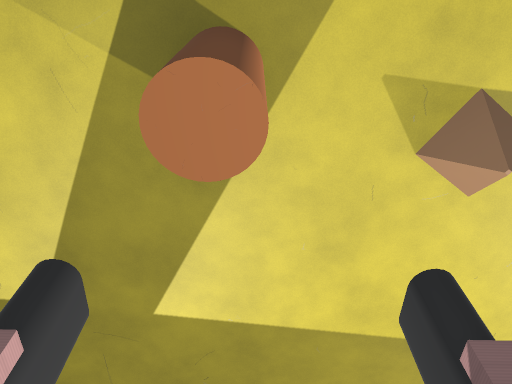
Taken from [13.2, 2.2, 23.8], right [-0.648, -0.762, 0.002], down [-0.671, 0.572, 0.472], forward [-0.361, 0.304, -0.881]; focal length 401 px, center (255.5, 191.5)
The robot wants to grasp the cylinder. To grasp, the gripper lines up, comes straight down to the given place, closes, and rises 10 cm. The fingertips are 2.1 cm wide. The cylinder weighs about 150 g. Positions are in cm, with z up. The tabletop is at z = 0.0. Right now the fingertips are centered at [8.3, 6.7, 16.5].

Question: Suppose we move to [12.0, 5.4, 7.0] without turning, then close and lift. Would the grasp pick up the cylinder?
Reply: Yes
